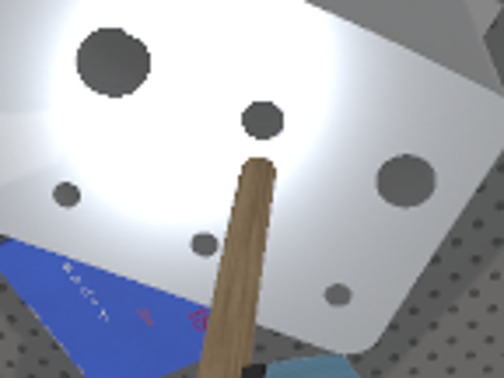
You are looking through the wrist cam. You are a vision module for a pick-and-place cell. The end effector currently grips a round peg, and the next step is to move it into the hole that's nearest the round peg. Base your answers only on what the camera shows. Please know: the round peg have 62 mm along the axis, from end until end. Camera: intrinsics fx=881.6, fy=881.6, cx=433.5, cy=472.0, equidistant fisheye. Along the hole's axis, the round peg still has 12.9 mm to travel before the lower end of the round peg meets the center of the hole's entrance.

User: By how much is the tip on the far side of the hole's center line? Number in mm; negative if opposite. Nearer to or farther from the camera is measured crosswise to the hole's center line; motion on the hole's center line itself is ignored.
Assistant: 1.3
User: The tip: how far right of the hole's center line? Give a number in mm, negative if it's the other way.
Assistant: 0.7
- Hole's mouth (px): x=263, y=120
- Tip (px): x=258, y=172
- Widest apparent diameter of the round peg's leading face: 36 px
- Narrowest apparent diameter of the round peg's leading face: 32 px
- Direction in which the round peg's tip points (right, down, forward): [-0.08, -0.72, 0.69]
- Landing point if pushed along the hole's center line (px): x=266, y=129
